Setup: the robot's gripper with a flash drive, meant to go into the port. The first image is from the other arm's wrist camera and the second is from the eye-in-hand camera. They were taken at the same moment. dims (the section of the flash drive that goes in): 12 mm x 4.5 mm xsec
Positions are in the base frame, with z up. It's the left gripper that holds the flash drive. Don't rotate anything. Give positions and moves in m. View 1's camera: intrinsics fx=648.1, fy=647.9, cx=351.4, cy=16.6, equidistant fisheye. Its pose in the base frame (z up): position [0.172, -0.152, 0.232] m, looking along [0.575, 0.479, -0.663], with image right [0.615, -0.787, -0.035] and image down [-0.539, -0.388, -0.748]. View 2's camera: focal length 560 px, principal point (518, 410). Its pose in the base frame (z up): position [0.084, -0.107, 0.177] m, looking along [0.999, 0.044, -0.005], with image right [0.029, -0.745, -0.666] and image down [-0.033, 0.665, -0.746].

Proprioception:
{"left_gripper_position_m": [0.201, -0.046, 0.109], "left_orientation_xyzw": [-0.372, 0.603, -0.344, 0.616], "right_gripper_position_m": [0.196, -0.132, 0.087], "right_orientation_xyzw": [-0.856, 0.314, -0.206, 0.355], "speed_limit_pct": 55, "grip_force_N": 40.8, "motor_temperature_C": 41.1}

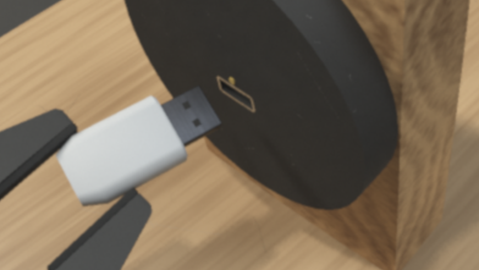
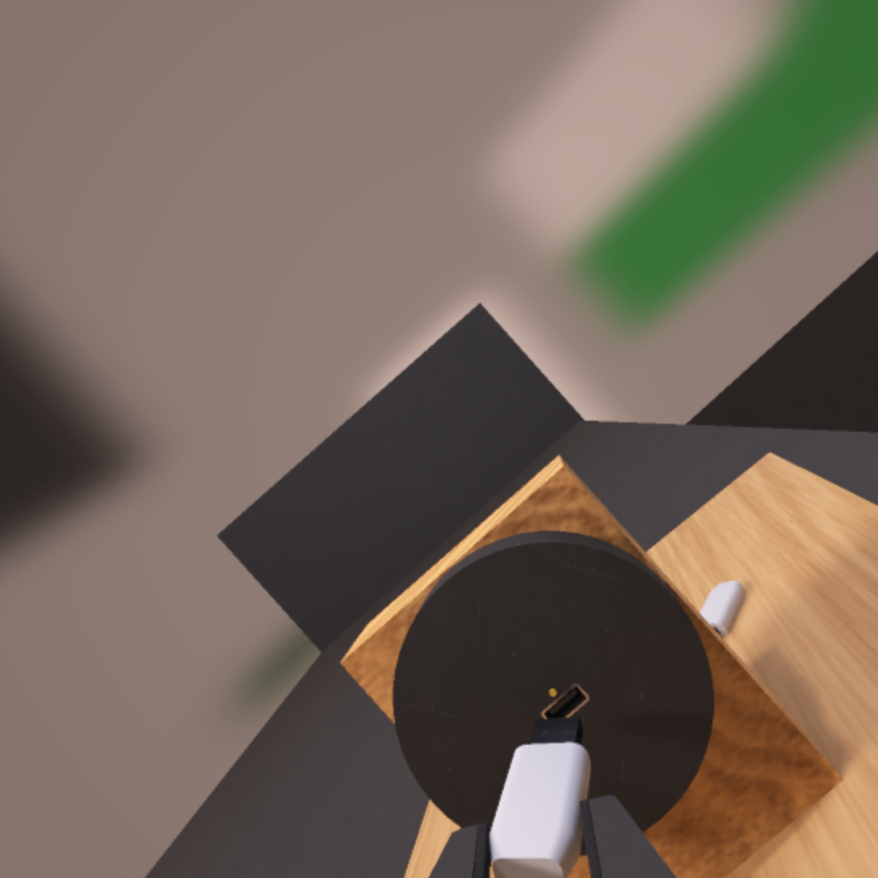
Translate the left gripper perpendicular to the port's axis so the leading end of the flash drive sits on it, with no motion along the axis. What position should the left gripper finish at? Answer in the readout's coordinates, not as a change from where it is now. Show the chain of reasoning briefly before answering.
Now at [0.201, -0.046, 0.109]
Move by [0.000, -0.002, -0.001]
x: 0.201 + 0.000 = 0.201
y: -0.046 - 0.002 = -0.048
z: 0.109 - 0.001 = 0.108
Final answer: [0.201, -0.048, 0.108]
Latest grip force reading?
40.8 N
